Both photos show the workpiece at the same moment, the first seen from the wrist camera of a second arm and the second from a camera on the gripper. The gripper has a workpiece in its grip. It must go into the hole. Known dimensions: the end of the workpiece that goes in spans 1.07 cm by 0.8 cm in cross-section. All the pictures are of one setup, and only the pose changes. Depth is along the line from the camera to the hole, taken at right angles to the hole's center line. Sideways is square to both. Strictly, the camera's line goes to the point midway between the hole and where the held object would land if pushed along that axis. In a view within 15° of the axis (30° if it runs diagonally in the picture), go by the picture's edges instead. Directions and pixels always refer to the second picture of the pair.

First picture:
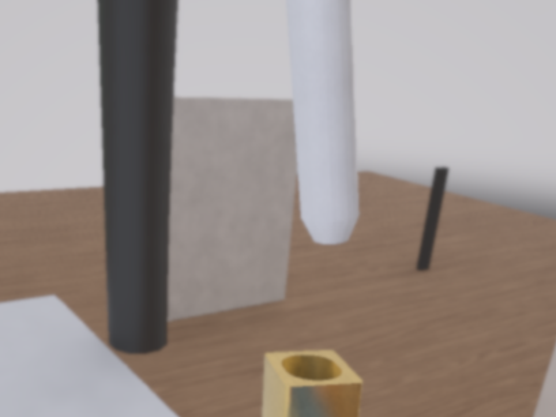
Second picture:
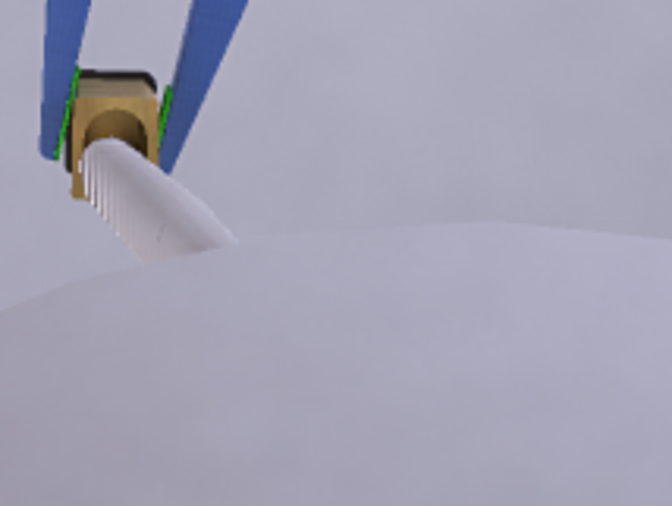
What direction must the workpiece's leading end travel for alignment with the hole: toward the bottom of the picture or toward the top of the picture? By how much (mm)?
up, 0.1 mm
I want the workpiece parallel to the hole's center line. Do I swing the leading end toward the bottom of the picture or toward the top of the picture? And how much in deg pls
0 deg
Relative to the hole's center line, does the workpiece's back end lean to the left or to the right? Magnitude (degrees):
right, 8 deg
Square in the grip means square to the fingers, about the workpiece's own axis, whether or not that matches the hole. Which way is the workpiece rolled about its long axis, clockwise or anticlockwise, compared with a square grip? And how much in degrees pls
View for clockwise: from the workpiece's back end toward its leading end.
anticlockwise, 14 deg
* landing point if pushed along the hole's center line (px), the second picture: x=103, y=150
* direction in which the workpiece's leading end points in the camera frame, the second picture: [-0.18, -0.01, 0.98]

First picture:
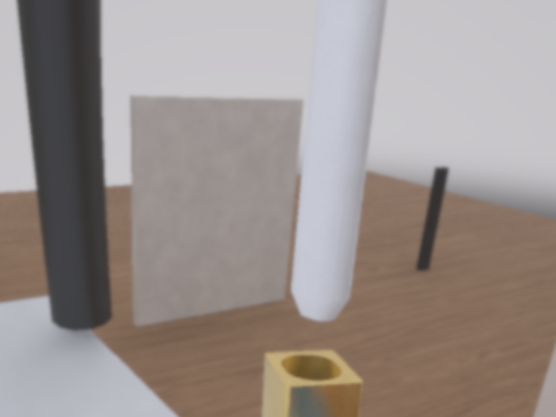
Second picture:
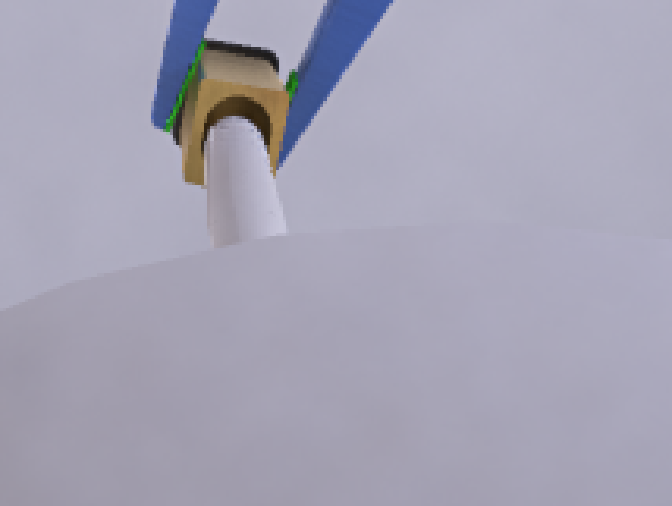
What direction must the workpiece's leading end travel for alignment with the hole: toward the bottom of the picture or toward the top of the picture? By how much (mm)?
down, 0.2 mm
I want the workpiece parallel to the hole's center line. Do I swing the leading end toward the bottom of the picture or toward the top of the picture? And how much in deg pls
up, 1 deg
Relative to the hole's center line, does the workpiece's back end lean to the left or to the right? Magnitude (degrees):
left, 2 deg
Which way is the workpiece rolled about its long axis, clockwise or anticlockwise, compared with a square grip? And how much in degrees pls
anticlockwise, 22 deg
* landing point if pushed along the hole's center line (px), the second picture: x=233, y=136
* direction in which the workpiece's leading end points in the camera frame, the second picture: [0.04, -0.05, 1.00]

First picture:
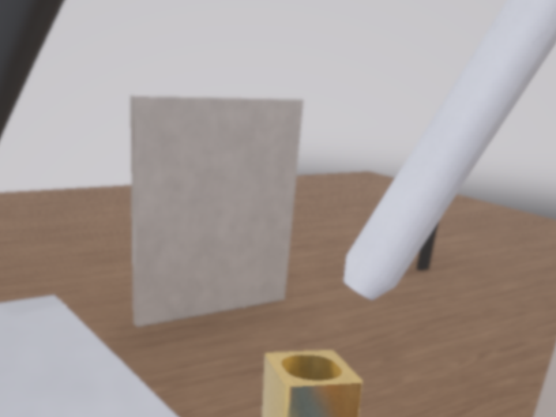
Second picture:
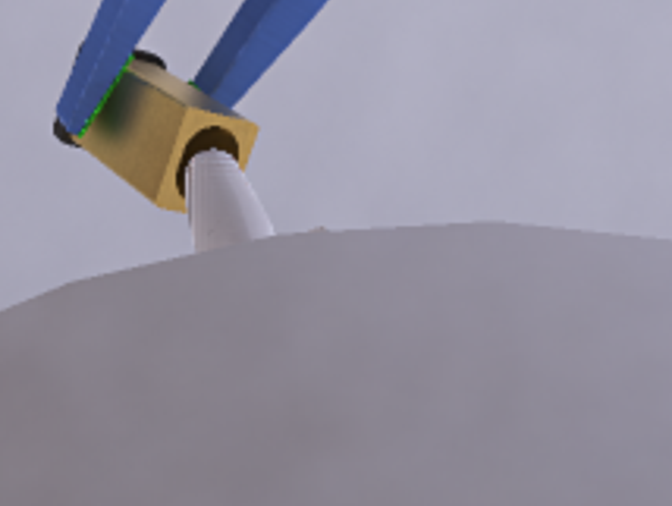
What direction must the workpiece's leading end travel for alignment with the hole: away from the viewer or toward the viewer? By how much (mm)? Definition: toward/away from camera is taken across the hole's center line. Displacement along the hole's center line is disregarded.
away, 7.2 mm
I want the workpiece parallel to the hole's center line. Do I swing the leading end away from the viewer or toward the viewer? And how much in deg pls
toward, 28 deg
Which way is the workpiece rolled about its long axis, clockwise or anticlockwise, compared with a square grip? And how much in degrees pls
clockwise, 1 deg
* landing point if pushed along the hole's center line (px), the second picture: x=168, y=153
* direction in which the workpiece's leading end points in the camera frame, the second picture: [0.00, 0.01, 1.00]
